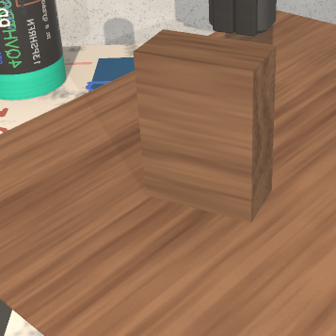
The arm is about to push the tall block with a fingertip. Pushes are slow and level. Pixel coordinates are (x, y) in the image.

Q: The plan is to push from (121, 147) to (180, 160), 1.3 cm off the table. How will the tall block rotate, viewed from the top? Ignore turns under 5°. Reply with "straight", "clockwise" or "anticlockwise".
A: straight
